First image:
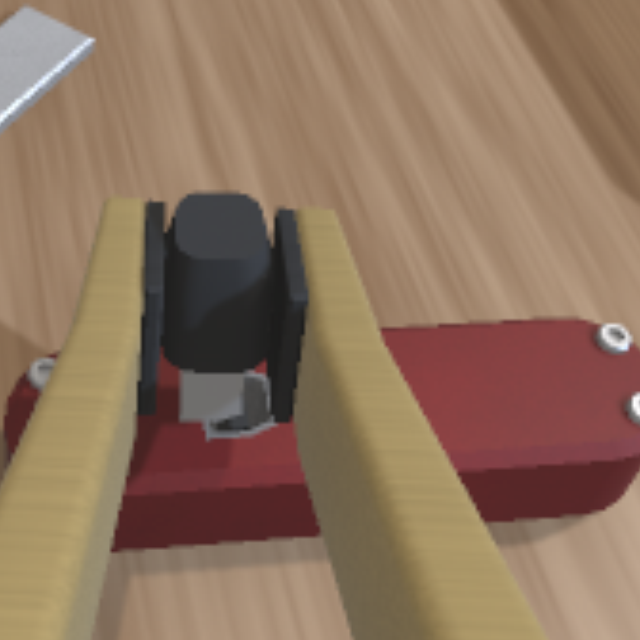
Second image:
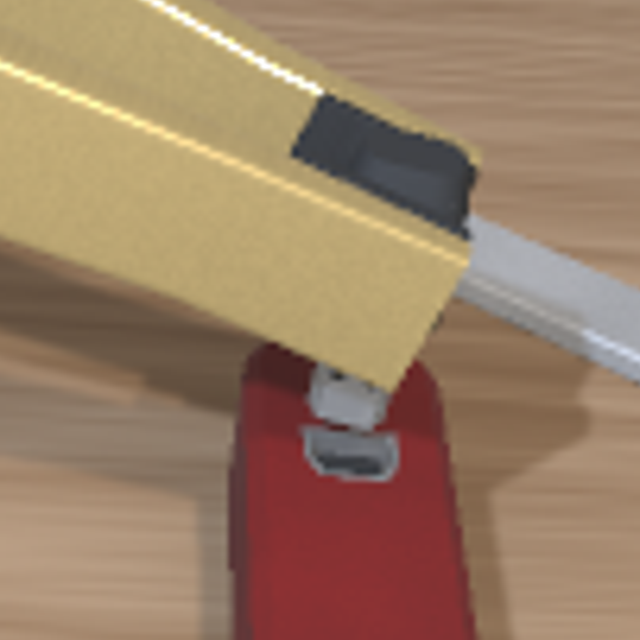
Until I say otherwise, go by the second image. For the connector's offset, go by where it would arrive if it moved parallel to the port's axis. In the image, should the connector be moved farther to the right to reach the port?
Yes
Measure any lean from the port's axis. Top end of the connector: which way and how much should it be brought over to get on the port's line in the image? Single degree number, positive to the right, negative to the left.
-5°
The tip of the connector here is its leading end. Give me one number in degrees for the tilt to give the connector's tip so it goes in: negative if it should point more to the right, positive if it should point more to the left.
-5°
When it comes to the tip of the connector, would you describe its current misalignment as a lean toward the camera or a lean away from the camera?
Toward
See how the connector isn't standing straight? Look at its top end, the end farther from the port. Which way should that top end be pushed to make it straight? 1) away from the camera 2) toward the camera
2
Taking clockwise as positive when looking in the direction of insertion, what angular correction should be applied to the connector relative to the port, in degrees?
-8°
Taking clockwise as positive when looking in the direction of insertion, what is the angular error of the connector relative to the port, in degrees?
8°
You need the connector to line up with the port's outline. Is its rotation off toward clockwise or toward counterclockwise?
It's off toward clockwise.
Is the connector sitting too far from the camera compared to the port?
Yes
